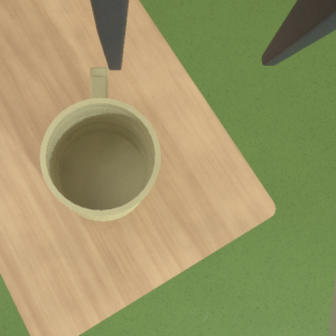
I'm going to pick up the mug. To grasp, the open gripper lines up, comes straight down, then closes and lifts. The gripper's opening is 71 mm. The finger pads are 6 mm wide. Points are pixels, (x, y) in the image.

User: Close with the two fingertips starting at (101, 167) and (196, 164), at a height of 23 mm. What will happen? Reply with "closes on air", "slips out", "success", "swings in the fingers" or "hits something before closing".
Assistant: success
